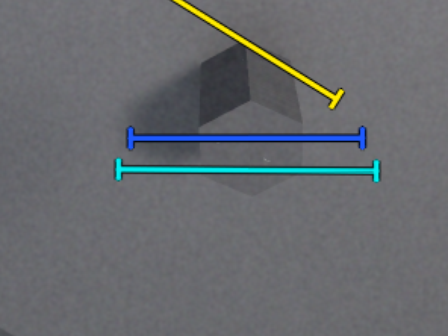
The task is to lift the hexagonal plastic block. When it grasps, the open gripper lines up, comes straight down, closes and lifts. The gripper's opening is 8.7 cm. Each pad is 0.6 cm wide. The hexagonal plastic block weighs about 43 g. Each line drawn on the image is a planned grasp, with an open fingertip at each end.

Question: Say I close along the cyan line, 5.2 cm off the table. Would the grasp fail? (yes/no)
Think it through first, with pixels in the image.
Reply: Open fingertips: (118, 169) and (376, 171)
Way in: clear.
Between the pads: nothing. They close 0.9 cm short of it.
Answer: yes
